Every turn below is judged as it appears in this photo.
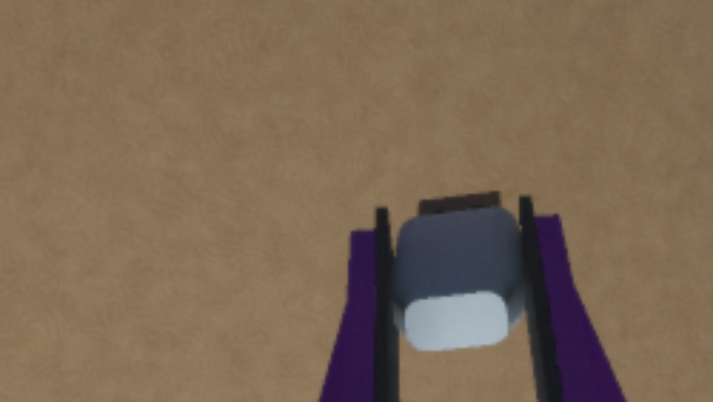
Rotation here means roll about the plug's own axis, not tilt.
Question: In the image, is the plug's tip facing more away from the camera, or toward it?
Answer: away
